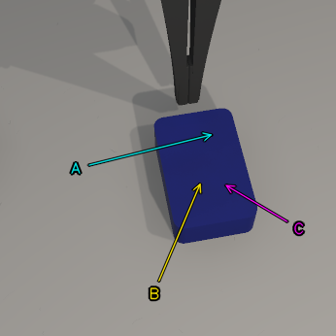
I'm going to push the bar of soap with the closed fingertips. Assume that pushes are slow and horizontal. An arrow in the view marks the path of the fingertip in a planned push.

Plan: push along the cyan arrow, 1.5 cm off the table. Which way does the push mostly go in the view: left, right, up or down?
right

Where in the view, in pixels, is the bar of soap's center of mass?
[203, 174]

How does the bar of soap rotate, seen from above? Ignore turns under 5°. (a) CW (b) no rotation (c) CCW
a
